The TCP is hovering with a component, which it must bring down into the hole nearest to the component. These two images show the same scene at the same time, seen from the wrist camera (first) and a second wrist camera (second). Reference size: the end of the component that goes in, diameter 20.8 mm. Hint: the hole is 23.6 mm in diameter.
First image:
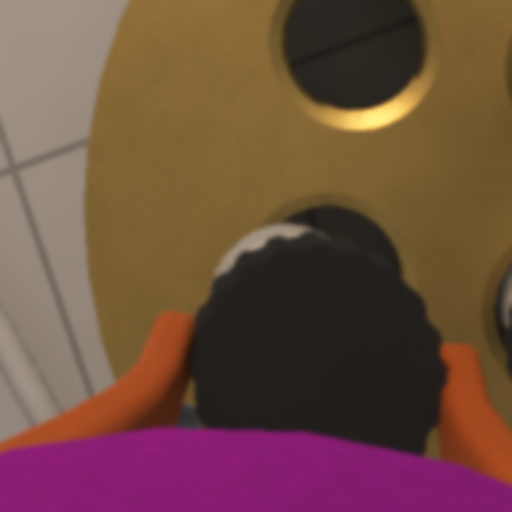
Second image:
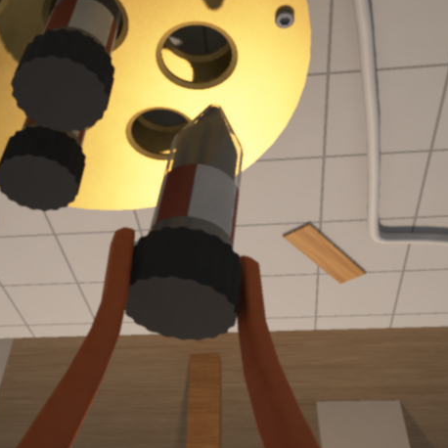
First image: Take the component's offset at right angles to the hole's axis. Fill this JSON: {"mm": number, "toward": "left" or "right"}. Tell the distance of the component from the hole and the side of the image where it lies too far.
{"mm": 7.1, "toward": "left"}

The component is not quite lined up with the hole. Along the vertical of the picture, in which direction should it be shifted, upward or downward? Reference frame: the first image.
Downward

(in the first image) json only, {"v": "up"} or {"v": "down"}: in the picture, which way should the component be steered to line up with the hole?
{"v": "down"}

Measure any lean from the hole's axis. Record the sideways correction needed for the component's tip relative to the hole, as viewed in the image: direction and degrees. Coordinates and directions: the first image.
Right, 6°

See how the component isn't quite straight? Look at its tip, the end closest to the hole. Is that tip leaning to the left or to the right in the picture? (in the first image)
Left
